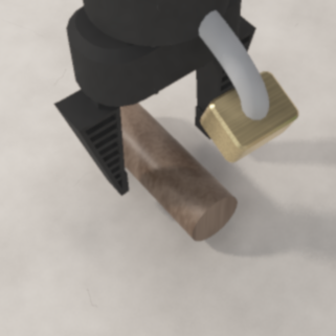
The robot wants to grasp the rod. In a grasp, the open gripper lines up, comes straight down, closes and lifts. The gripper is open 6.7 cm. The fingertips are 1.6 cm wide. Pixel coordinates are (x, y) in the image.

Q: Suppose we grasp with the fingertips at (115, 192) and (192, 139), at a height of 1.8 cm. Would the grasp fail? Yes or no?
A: No
